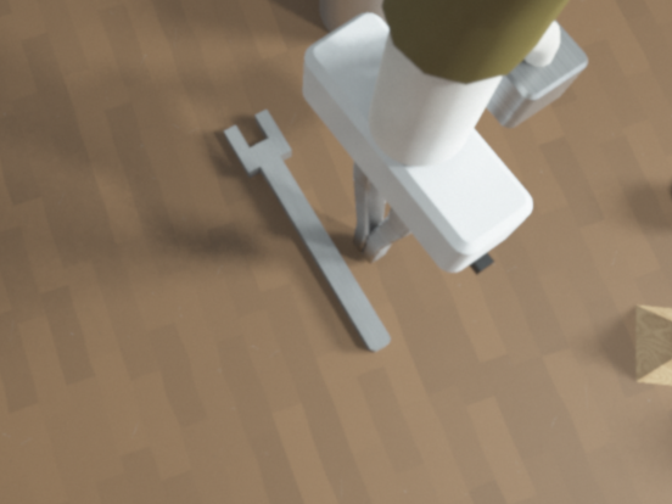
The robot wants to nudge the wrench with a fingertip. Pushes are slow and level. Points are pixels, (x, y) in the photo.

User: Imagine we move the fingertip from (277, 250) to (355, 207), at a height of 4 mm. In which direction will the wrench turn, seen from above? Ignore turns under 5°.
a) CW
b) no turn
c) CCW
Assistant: c
